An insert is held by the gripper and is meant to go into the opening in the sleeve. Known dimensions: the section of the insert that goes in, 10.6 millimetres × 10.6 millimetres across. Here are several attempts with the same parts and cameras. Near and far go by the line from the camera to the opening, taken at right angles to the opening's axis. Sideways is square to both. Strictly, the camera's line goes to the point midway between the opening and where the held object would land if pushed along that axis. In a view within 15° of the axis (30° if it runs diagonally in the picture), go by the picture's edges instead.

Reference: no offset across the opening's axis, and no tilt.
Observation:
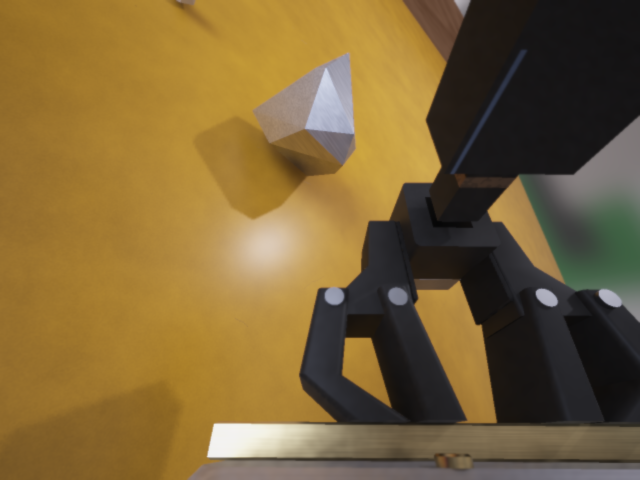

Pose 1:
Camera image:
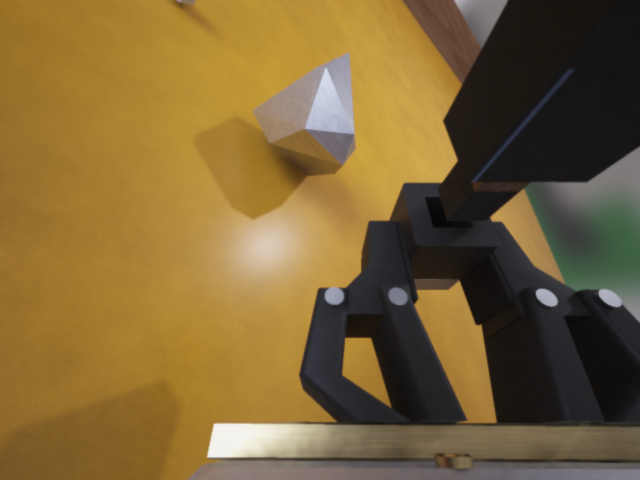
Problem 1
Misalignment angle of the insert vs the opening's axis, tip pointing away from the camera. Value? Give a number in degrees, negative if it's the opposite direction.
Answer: 2
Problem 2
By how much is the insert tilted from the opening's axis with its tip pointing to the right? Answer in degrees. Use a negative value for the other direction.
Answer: -5
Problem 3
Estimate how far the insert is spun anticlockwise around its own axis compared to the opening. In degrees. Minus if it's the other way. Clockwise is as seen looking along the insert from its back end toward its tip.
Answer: 3
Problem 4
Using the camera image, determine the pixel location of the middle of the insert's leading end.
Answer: (460, 205)

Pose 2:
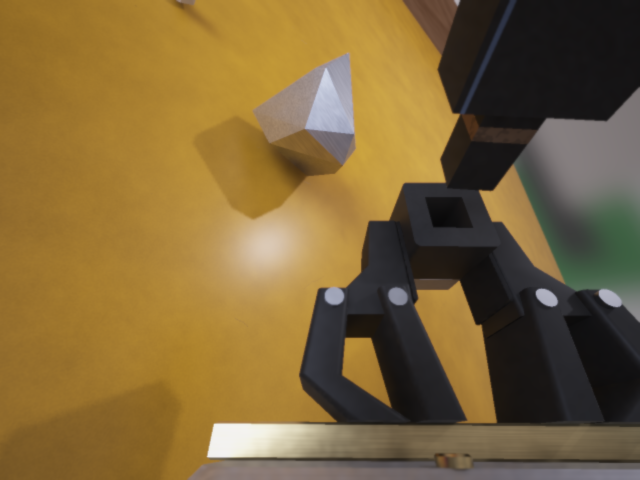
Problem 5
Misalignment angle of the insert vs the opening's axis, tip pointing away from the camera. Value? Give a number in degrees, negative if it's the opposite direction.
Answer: -2
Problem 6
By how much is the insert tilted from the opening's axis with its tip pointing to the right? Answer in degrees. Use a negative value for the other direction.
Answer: 2
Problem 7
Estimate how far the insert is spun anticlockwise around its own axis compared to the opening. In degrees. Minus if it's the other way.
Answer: -6
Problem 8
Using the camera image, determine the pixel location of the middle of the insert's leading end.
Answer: (464, 175)

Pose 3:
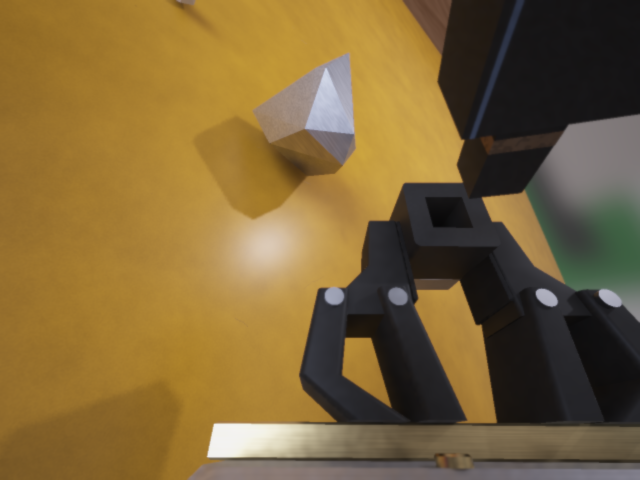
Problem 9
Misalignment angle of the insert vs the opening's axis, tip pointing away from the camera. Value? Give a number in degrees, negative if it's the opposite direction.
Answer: 8
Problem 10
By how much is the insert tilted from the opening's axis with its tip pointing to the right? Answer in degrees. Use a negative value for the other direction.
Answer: 8
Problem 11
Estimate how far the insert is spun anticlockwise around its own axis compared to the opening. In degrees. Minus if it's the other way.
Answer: 0
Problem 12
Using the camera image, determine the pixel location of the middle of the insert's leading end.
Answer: (486, 179)
